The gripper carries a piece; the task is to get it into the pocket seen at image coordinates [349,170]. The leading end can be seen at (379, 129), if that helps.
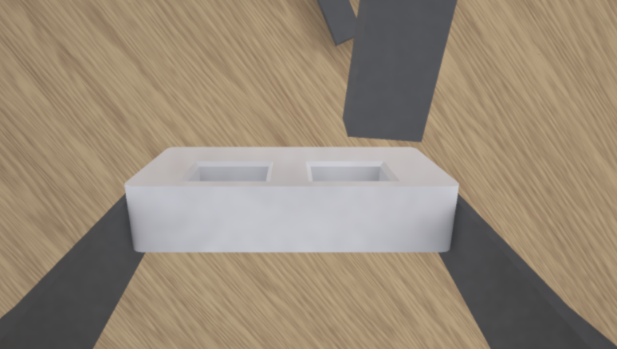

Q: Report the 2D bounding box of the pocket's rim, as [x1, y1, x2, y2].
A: [310, 162, 393, 179]

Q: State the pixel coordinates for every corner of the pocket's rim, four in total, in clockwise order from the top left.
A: (310, 162), (380, 162), (393, 179), (313, 179)

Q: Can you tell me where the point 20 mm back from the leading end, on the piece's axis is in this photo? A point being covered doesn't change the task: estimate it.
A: (400, 26)

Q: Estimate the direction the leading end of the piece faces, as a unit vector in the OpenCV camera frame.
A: [-0.08, 0.86, 0.50]

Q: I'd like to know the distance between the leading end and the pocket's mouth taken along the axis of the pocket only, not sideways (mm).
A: 18 mm

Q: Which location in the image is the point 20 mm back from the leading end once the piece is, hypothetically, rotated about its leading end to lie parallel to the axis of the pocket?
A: (387, 25)

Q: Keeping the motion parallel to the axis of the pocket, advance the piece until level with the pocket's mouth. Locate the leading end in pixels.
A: (374, 211)

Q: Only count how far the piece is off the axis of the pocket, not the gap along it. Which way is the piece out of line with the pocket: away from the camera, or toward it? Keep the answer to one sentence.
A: It is out of line toward the camera.

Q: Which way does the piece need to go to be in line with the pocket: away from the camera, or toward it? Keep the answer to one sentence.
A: It needs to go away from the camera.

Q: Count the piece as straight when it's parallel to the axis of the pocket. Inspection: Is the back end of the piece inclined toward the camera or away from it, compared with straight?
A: The back end is inclined 10° toward the camera.

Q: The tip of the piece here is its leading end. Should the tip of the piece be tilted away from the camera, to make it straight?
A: No

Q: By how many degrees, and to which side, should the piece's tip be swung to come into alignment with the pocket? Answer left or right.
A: 6 degrees, right
